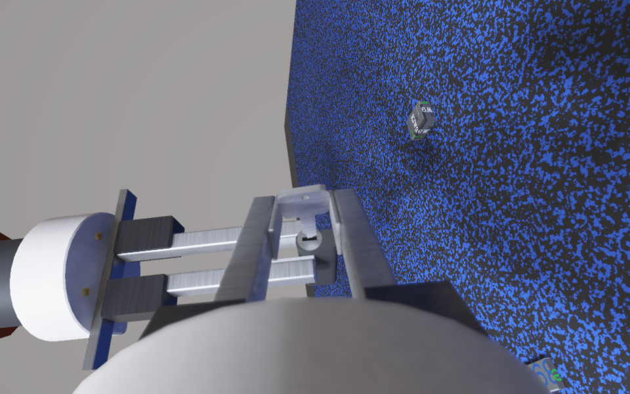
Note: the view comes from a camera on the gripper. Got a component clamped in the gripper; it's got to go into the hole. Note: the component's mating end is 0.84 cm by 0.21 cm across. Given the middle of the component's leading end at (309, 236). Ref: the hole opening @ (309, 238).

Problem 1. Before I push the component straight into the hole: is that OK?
Not yet. Twist the component 4° clockwise, as seen from its rear end. Then guide it straight in.
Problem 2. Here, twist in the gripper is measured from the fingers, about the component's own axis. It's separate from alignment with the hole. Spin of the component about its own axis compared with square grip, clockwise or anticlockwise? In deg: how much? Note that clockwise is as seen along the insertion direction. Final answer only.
4° anticlockwise
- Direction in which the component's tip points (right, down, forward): [0.04, 0.48, 0.87]
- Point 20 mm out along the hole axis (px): (307, 224)
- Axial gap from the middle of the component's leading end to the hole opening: 4 mm
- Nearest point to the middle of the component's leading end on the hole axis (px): (309, 236)
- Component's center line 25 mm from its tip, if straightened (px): (306, 217)
